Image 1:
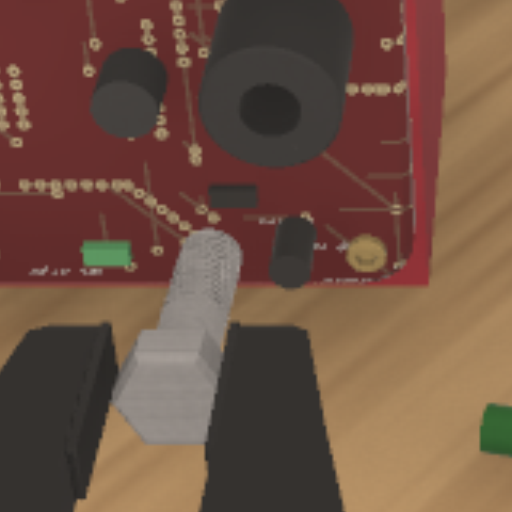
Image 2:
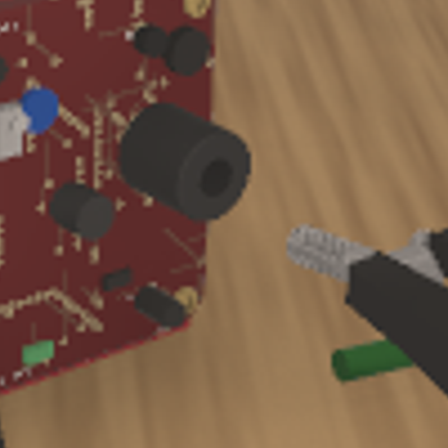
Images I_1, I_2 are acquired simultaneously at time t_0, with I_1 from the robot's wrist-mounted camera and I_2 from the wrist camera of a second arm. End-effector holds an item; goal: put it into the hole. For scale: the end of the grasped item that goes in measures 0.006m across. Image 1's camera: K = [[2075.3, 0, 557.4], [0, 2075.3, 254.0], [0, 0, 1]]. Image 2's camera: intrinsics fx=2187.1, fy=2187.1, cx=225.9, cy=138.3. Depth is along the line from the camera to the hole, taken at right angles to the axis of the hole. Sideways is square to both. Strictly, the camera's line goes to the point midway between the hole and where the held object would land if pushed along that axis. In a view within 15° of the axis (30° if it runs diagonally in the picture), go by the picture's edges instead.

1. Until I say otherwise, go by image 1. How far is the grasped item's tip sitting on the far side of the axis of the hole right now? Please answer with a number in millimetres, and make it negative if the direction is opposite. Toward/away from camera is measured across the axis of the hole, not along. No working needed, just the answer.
2
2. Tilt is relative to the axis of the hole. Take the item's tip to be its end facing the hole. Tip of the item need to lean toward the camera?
Yes
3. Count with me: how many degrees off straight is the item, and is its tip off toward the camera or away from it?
6 degrees, away from the camera.
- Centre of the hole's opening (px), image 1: (269, 110)
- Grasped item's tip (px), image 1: (211, 254)
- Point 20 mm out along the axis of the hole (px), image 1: (246, 225)
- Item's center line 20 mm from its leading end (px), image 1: (179, 373)
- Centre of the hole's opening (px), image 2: (216, 178)
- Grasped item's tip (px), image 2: (300, 243)
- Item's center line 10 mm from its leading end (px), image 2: (347, 261)
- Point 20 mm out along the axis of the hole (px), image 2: (303, 223)
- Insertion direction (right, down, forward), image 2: [-0.65, -0.32, 0.69]
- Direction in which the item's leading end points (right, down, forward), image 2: [-0.65, -0.22, 0.72]
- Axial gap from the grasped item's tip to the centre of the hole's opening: 23 mm
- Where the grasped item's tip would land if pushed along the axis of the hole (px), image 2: (200, 191)
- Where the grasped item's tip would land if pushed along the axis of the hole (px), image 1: (240, 122)
